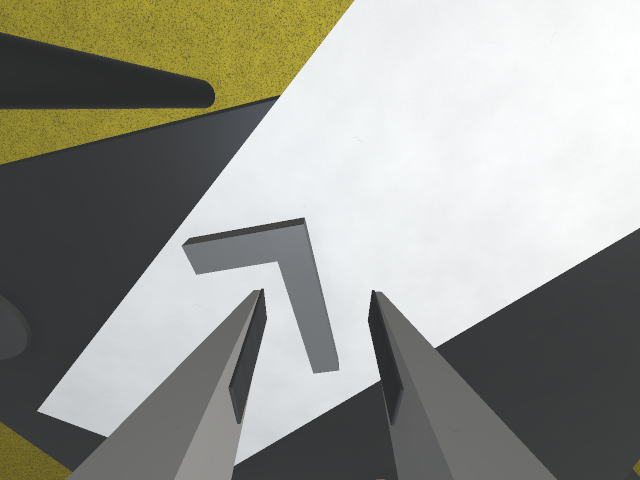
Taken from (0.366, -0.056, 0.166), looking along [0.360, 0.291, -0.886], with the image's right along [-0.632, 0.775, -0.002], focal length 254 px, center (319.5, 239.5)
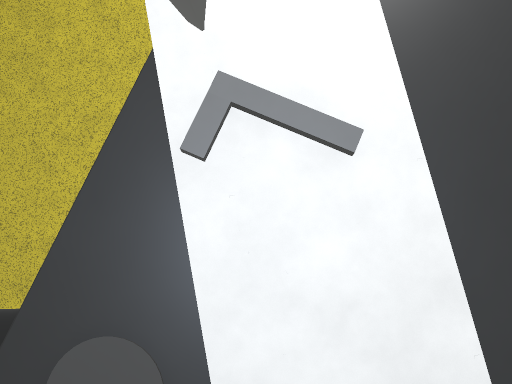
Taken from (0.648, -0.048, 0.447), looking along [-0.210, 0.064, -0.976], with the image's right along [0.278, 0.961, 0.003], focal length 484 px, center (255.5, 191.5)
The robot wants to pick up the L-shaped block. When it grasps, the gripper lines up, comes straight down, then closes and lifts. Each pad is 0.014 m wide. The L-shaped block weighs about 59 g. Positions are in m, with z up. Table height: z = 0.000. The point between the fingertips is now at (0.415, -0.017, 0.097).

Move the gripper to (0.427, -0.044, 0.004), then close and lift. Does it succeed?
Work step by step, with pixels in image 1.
Open fingertips: (248, 198) and (304, 199)
Their height above the table: 0.004 m
Way in: clear.
Between the pads: nothing. They close 0.007 m to the side of it.
Answer: No.

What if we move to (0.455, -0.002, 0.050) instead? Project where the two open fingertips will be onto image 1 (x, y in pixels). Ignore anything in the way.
(265, 301) and (327, 302)

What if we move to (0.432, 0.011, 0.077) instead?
(302, 324) and (379, 325)
